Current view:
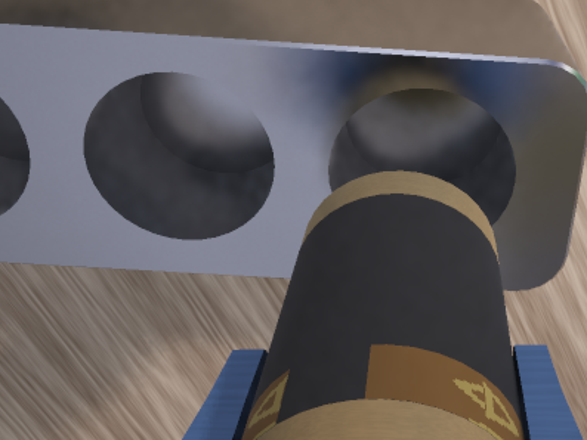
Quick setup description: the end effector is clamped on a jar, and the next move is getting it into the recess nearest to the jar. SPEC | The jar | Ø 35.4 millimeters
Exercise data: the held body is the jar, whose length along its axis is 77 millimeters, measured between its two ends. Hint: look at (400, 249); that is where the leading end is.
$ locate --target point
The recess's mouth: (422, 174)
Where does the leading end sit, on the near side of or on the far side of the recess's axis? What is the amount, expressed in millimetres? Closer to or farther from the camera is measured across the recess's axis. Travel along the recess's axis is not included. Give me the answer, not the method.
far side, 7.1 mm
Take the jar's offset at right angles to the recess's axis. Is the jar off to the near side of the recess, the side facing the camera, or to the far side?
far
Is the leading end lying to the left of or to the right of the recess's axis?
left
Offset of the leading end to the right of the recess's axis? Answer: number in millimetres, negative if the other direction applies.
-3.6
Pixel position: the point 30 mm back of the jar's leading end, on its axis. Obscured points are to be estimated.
(390, 372)
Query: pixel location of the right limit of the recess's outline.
(515, 179)
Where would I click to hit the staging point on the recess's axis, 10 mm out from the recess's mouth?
(421, 200)
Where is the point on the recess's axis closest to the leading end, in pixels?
(421, 217)
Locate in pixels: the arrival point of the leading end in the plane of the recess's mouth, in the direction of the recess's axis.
(403, 204)
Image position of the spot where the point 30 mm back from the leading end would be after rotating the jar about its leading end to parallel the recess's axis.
(391, 372)
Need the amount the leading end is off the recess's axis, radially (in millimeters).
8.0 mm
